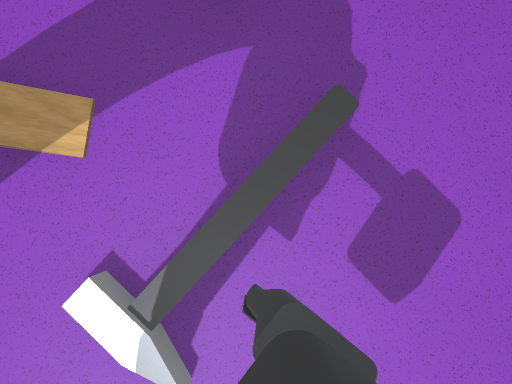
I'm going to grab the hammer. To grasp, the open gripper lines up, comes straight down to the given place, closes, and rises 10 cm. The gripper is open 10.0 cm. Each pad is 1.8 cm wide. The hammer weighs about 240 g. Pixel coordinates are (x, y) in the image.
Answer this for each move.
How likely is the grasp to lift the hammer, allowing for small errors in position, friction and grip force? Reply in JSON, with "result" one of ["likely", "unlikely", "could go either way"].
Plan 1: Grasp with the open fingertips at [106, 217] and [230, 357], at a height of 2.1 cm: {"result": "unlikely"}
